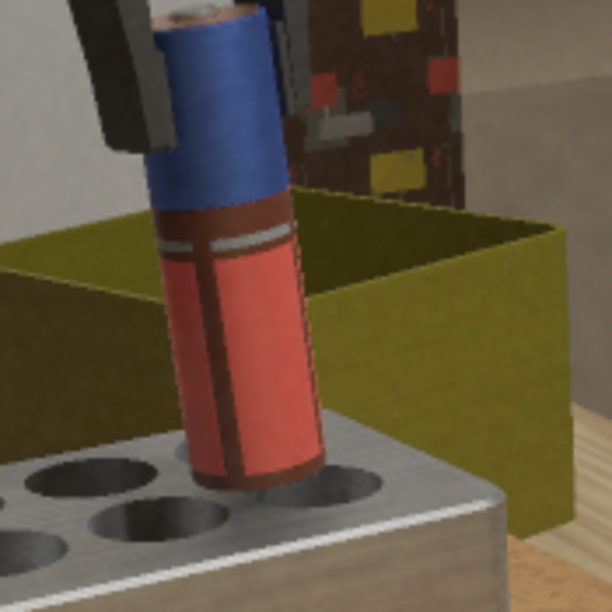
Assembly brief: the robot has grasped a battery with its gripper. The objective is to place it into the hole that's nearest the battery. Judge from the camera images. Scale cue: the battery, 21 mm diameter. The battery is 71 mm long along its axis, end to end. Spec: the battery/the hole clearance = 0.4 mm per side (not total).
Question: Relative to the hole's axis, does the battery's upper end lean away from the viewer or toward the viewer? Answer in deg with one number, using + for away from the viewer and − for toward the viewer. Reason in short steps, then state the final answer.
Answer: If it were straight, the battery would be seen about 73° from end-on
It's seen about 72° from end-on
Its upper end leans 73 - 72 = 1° toward the viewer, so its tip points away from the viewer
Answer: -1
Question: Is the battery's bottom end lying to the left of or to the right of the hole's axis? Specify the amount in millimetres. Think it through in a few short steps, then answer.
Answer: Tip at [259, 470], hole at [313, 486]
Gap along the axis ≈ 4.5 mm
Pushed straight in, it lands at [261, 498]
Its miss has a component of 52.1 px to the left
Scale that way ≈ 6.47 px/mm
Offset = 52.1 / 6.47 = 8.1 mm
Answer: Left, 8.1 mm
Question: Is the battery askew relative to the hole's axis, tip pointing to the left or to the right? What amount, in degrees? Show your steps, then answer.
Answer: Tip at [259, 470]
50 mm back along its center line: [213, 151]
If it were straight, that would be at [237, 148]
The difference has a component of 24.1 px to the left
At about 6.75 px/mm, that's 24.1 / 6.75 = 3.6 mm
Its upper end leans asin(3.6 / 50) = 4° that way, so its tip points to the right
Answer: Right, 4 deg
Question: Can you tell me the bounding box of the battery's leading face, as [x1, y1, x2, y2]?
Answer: [192, 448, 327, 493]
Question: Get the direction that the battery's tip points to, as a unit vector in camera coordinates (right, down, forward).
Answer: [0.14, 0.95, 0.27]
